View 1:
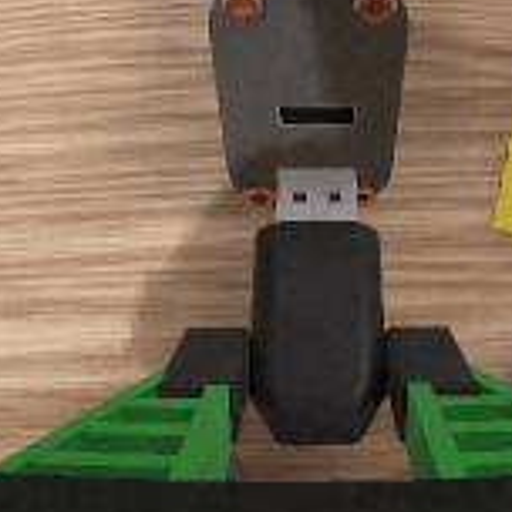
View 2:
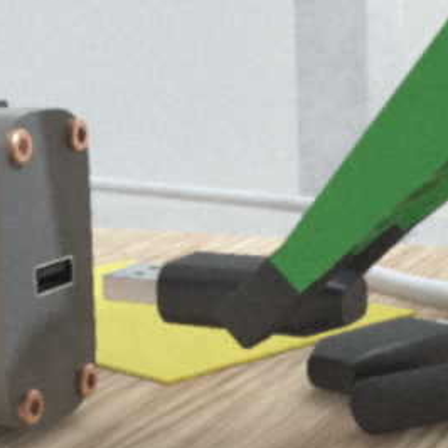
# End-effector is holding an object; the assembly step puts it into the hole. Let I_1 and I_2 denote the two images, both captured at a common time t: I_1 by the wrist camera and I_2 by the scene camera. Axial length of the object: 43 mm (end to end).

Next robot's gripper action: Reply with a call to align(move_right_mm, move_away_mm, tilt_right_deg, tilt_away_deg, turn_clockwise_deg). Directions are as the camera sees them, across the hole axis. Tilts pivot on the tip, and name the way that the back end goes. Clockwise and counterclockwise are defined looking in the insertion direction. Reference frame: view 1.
align(0.0, 0.1, 0, 0, 0)
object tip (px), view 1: [316, 176]
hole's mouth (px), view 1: [316, 114]
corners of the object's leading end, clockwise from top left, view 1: [278, 167], [355, 167], [354, 185], [279, 185]
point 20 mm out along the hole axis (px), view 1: [317, 211]
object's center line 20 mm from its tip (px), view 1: [317, 286]
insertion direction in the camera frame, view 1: [-0.03, -0.85, 0.52]
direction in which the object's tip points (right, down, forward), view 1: [-0.03, -0.85, 0.52]
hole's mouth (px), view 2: [54, 275]
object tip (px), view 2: [118, 280]
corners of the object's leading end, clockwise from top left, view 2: [100, 274], [135, 262], [135, 286], [101, 300]
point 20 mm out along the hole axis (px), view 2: [152, 284]
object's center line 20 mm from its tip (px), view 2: [223, 290]
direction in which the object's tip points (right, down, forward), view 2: [-0.83, -0.01, 0.56]
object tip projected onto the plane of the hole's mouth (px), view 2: [54, 275]
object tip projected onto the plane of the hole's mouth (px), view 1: [316, 114]
